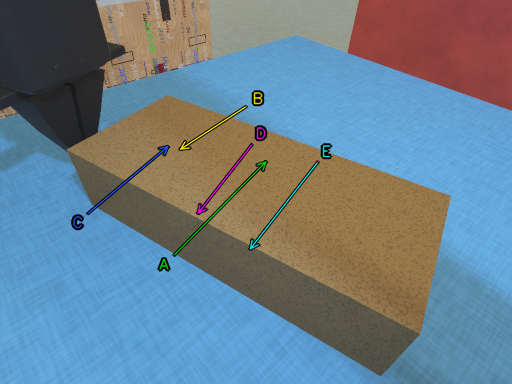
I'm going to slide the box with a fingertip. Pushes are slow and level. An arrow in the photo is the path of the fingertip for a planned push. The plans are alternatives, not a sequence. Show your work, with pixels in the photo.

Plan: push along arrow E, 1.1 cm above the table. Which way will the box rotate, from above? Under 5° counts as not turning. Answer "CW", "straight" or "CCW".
Center of mass: (247, 201)
Path: (317, 162) to (250, 248)
Looking along the push, its line passes 1.6 cm left of the center of mass.
Pushing on the left turns it clockwise.
Answer: CW

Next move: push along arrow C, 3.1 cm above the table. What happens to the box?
Center of mass: (247, 201)
Path: (87, 213) to (167, 146)
Looking along the push, its line passes 7.2 cm left of the center of mass.
Pushing on the left turns it clockwise.
Answer: It slides, and turns clockwise by about 30° (seen from above).
